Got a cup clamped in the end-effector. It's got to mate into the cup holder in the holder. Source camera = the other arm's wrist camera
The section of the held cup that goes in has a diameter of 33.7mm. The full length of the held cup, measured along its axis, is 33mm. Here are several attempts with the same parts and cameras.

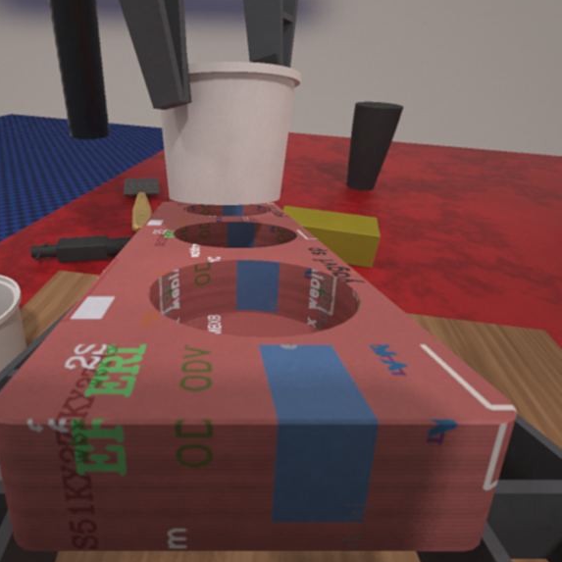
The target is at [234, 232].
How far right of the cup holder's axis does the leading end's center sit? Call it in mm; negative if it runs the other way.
-3.3
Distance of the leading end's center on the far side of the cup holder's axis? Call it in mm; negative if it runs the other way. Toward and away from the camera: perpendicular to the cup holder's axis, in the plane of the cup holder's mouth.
2.2
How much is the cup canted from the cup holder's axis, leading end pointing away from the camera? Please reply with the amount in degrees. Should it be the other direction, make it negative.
0
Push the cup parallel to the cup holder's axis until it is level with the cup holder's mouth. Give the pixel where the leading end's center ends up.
[223, 231]

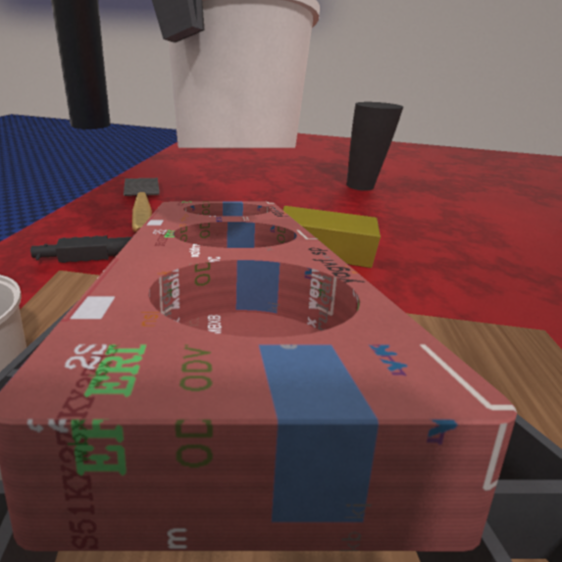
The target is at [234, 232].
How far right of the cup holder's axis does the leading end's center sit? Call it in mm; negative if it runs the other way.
0.0
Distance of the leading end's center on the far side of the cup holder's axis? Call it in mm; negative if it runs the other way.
0.0
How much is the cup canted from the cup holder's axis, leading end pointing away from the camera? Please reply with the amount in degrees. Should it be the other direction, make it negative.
0
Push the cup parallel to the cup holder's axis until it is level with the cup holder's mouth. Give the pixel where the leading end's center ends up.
[234, 232]

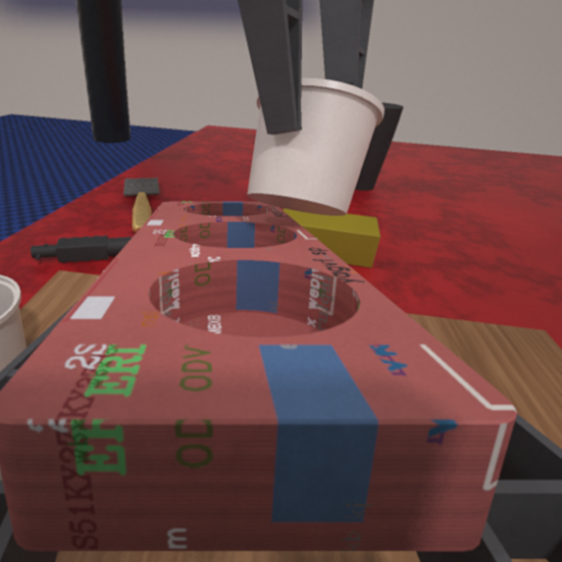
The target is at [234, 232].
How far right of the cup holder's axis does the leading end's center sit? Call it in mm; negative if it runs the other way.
19.3
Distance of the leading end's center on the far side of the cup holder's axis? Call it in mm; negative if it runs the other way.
17.6
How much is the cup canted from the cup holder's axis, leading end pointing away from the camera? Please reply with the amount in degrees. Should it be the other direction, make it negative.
-15
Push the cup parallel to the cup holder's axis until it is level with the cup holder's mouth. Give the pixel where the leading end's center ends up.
[294, 223]

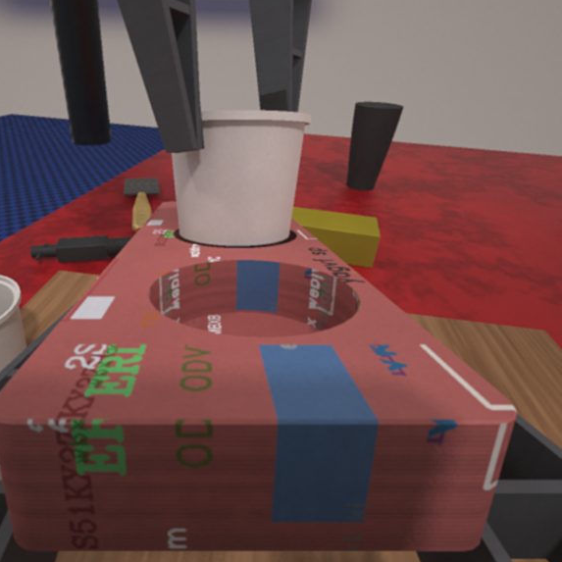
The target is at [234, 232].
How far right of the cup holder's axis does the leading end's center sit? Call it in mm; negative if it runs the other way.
-0.2
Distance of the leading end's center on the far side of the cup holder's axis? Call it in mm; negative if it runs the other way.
-0.1
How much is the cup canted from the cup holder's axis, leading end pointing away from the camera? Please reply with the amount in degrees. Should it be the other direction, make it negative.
0
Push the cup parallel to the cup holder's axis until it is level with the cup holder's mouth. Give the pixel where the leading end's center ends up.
[233, 232]
